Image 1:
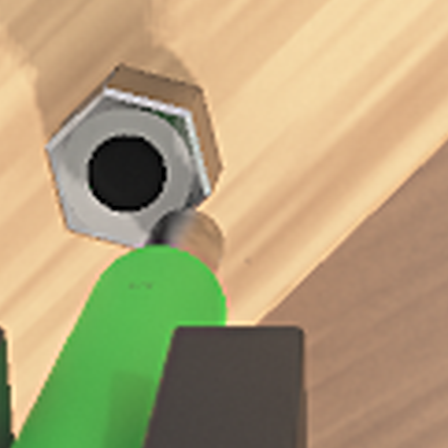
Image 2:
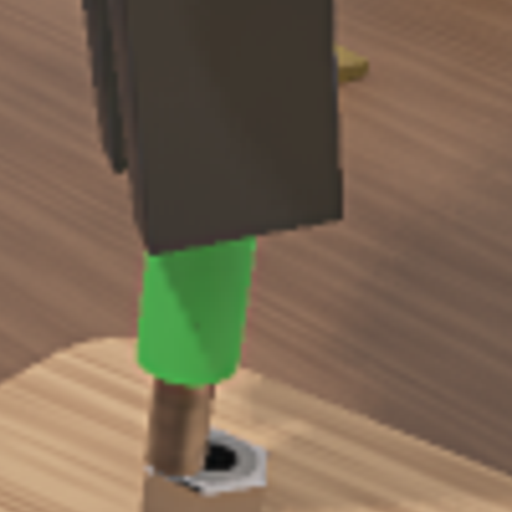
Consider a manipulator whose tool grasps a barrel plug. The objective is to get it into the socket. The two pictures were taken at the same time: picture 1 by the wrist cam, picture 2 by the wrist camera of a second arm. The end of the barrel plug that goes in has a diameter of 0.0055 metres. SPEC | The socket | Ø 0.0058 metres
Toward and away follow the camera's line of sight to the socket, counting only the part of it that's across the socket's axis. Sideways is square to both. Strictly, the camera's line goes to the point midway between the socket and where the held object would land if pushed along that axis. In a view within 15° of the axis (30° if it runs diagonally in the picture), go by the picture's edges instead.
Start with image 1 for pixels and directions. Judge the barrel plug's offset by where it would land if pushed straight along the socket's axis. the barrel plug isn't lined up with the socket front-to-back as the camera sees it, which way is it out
back, away from the camera
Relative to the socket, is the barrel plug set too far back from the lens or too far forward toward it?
Too far back from the lens, 1.9 mm.
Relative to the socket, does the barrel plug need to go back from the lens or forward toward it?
Forward toward the lens, 1.9 mm.
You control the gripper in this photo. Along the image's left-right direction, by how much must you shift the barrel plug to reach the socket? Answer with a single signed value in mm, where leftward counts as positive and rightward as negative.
+6.1 mm
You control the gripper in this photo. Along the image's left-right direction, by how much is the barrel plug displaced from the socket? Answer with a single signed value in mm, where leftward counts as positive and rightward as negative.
-6.1 mm
